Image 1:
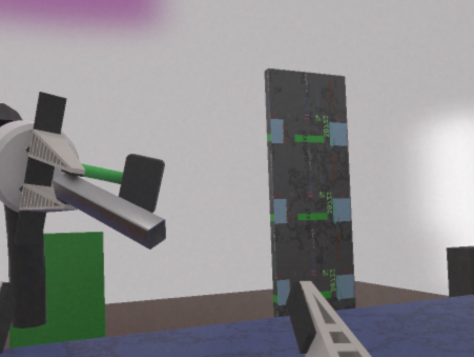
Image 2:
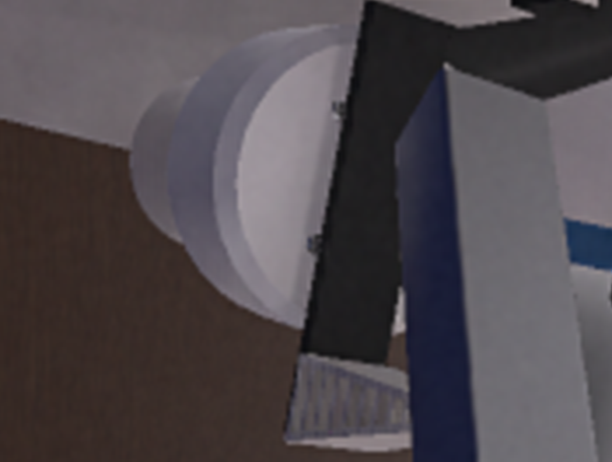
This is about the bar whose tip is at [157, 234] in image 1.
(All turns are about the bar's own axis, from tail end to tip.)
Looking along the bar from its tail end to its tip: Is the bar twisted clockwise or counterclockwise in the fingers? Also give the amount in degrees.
Clockwise, 28°
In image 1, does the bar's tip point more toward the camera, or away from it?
Toward
